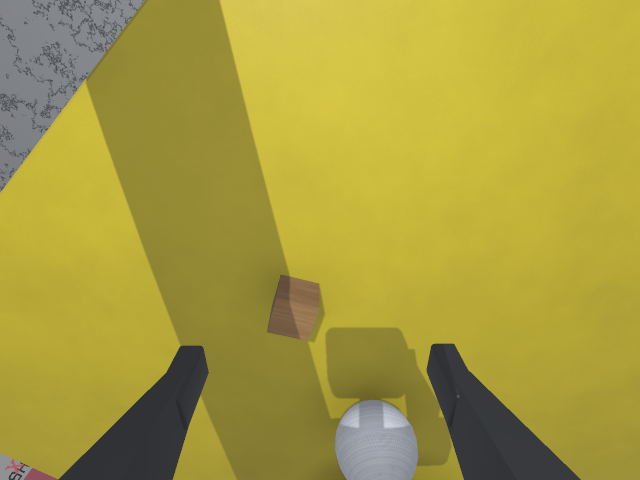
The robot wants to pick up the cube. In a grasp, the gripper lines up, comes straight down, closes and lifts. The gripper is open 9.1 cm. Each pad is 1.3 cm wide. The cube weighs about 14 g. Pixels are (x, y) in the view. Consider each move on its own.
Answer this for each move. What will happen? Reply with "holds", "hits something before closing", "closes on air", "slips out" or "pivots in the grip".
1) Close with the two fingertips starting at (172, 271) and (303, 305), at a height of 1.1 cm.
hits something before closing
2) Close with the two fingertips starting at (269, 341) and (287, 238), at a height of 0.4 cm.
holds
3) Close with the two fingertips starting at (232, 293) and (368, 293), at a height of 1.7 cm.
holds
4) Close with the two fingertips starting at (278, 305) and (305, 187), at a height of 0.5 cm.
hits something before closing
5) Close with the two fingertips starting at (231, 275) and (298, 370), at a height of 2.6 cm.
slips out
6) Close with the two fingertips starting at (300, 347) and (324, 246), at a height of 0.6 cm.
holds
